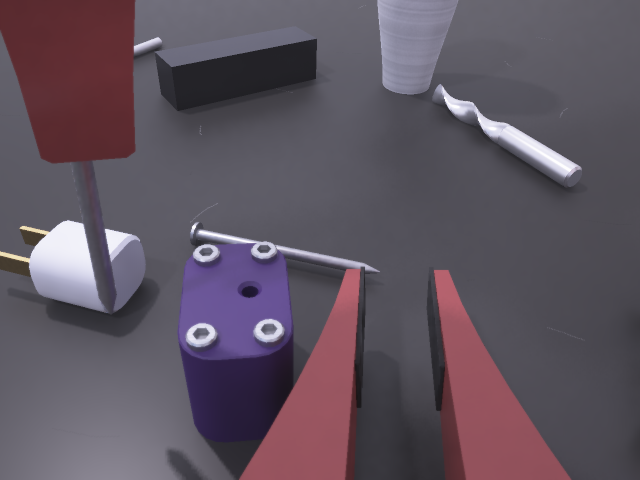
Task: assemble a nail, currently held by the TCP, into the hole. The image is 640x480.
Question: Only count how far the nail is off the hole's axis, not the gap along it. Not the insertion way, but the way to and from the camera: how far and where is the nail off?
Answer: 0.8 mm too close to the camera

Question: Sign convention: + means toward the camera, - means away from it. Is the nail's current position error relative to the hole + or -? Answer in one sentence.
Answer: The error is +.

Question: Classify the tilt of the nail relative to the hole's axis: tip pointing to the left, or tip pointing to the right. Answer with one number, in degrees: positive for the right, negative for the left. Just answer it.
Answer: -4

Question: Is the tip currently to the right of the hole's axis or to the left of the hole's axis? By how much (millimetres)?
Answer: left, 31.3 mm
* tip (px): (111, 313)
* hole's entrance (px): (249, 289)
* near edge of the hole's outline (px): (251, 294)
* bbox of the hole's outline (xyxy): [241, 283, 258, 295]
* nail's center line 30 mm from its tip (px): (89, 202)
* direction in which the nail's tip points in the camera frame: [-0.09, 0.78, 0.62]
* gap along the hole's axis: 1.2 mm
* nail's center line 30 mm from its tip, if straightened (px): (79, 202)
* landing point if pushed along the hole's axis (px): (112, 317)
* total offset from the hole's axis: 31.3 mm
